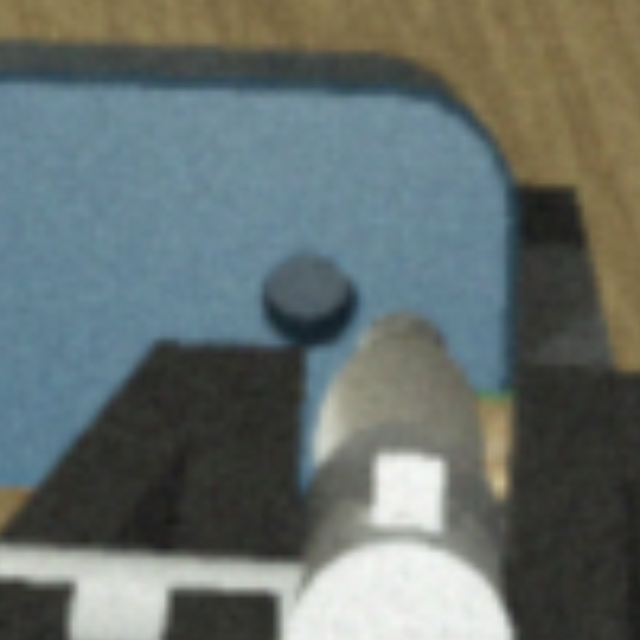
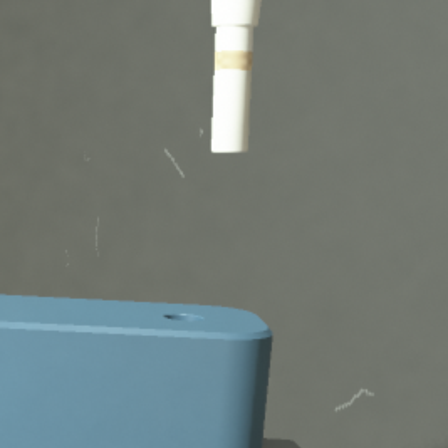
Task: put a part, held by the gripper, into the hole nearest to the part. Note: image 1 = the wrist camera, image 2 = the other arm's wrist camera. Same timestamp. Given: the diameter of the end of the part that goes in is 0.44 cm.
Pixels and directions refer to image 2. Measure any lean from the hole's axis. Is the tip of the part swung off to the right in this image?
Yes.
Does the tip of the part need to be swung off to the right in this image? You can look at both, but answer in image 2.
No.
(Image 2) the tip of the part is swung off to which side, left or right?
right
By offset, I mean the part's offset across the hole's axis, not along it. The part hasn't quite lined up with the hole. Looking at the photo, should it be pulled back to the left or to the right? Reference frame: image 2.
It should be pulled back to the left.
